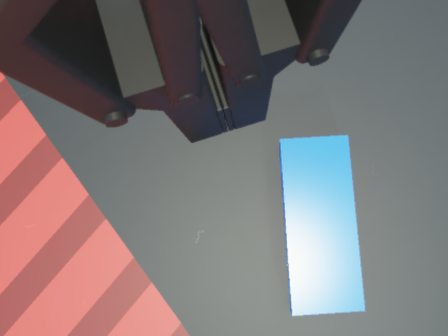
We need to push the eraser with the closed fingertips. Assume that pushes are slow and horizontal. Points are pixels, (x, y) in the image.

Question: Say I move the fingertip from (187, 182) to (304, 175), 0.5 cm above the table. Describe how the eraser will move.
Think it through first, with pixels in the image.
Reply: In the image, it goes mostly right.
The center of mass is at (319, 223).
The push's line passes above the center of mass.
Pushing right, above the center of mass, turns it clockwise.
Answer: It slides, and turns clockwise by about 35° (seen from above).
